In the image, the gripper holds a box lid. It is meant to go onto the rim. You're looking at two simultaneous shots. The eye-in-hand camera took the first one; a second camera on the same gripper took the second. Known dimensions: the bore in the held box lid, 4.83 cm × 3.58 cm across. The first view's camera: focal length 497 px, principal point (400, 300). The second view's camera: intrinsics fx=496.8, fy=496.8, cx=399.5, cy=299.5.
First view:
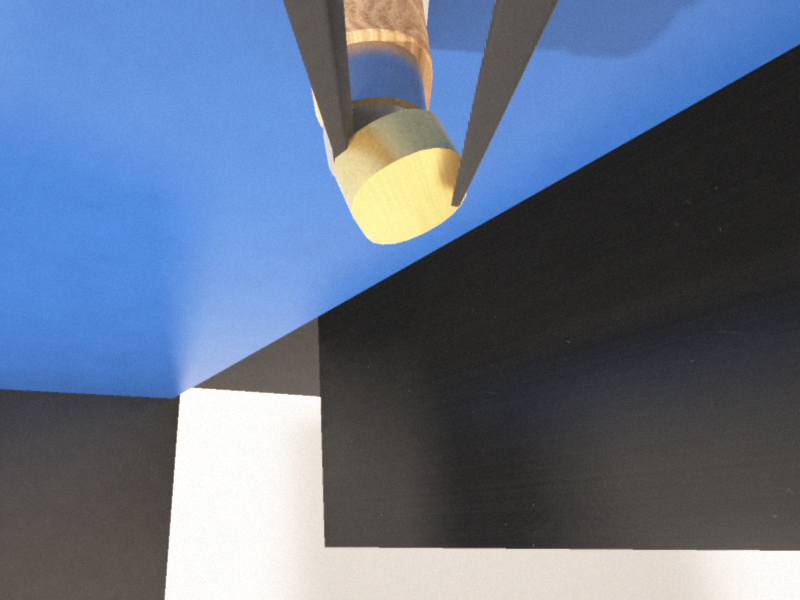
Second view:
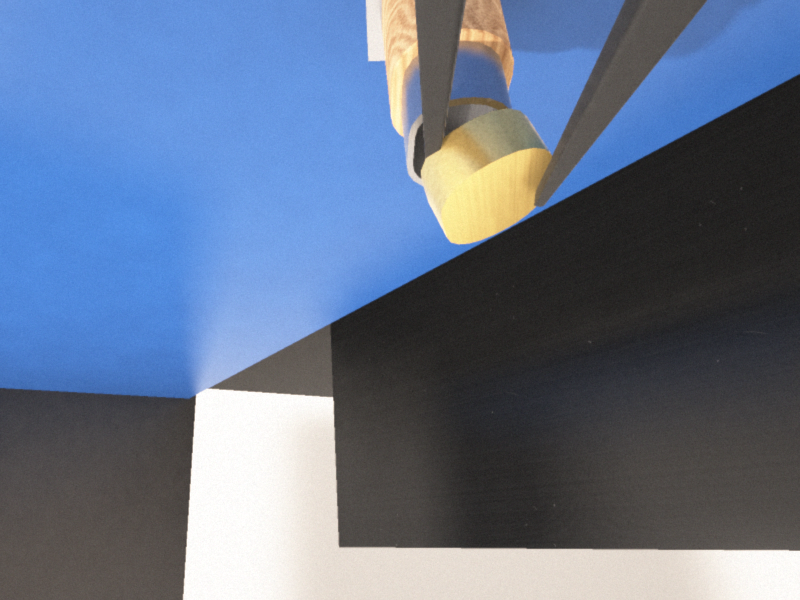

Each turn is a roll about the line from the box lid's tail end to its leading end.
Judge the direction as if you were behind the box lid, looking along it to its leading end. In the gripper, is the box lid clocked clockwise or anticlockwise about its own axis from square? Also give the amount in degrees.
14° anticlockwise
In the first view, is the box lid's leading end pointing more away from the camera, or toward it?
away
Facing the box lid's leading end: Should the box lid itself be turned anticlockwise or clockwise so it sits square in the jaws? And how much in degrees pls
14° anticlockwise
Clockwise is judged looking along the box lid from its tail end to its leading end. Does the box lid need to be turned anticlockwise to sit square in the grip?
no
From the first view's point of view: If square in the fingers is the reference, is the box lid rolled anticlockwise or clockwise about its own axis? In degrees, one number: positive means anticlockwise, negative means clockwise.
14
